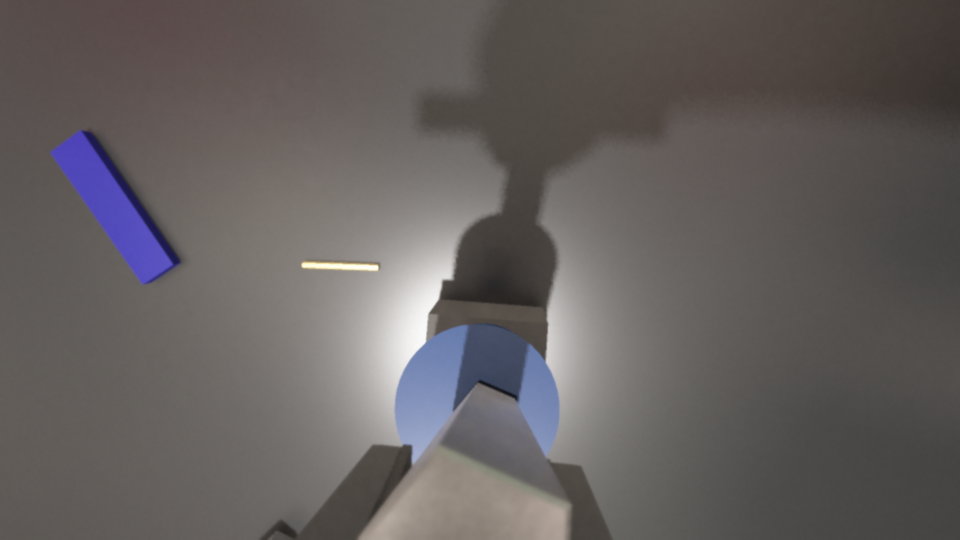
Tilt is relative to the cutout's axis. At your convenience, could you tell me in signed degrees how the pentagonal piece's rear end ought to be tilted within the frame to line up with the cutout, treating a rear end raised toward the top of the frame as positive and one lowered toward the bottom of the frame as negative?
-5°
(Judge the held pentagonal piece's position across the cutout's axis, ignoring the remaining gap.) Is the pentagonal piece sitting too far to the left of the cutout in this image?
Yes
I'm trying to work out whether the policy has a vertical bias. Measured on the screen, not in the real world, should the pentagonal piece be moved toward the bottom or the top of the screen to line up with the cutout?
Top
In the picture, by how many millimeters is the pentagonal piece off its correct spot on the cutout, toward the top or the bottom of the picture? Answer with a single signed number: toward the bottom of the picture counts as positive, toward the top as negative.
+0.8 mm
